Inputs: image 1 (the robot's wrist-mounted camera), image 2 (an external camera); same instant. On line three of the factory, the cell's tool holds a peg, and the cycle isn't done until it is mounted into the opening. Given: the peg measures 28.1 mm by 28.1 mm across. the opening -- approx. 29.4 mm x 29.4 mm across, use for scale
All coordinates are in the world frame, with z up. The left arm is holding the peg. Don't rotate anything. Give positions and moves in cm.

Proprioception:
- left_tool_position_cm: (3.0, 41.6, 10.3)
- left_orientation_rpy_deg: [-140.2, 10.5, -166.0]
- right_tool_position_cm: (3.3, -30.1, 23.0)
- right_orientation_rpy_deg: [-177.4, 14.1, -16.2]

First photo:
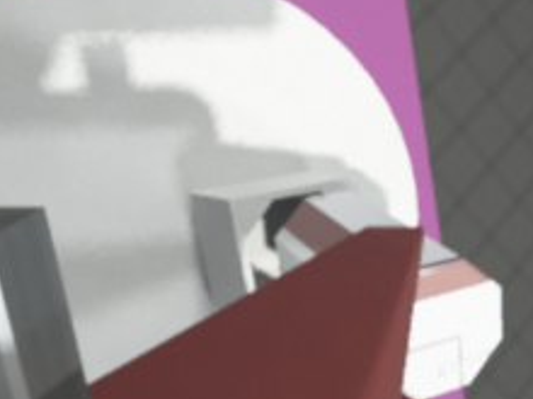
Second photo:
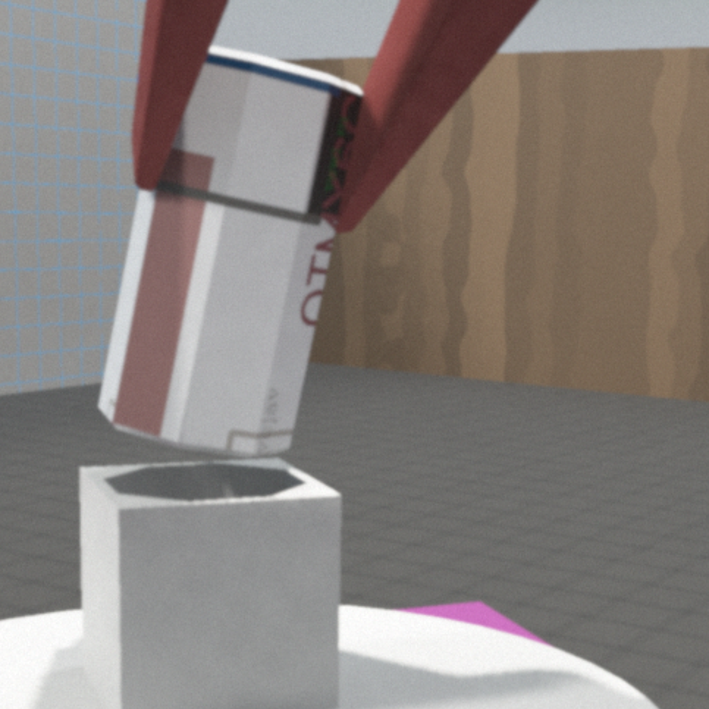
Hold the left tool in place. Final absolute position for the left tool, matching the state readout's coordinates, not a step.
(3.0, 41.6, 10.3)
